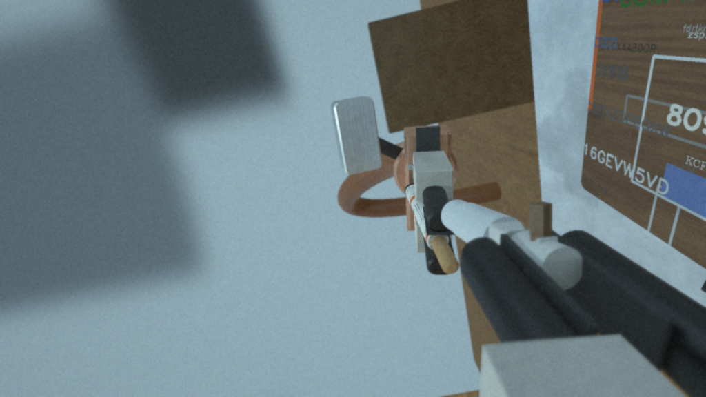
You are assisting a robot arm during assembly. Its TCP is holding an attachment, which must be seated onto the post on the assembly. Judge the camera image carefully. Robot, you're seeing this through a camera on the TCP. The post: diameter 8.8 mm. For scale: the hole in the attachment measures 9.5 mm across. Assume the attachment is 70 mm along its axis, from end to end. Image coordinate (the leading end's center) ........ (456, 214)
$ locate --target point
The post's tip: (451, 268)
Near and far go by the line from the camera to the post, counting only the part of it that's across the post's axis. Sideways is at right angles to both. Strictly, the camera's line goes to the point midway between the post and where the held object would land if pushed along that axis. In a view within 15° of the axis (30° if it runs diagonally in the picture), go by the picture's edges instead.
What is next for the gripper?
Tilt the attachment's back end 11 deg left and 7 deg farther from the camera, pivoting on its leading end. Move the attachment 15 mm left and 26 mm farther from the camera. Then guide it straight on.
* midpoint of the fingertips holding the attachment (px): (523, 254)
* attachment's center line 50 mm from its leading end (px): (518, 246)
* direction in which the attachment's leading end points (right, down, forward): [-0.10, -0.14, 0.99]
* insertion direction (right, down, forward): [-0.01, -0.33, 0.94]
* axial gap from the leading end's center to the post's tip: 2 mm
